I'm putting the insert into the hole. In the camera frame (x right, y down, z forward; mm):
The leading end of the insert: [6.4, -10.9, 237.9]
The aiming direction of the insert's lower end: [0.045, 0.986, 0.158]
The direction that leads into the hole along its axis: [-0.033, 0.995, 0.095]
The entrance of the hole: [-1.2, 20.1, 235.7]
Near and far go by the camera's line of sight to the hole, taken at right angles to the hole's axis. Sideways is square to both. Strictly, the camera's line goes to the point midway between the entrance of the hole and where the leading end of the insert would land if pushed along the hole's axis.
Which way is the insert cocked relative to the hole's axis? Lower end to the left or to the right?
Right

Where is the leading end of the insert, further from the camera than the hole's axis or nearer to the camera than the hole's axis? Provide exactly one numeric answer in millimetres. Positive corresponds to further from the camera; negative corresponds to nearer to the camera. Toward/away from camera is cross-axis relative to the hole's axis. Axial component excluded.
5.3

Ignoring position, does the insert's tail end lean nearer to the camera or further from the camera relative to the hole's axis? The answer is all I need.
Nearer

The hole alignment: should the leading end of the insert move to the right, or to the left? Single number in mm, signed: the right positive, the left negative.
-6.5
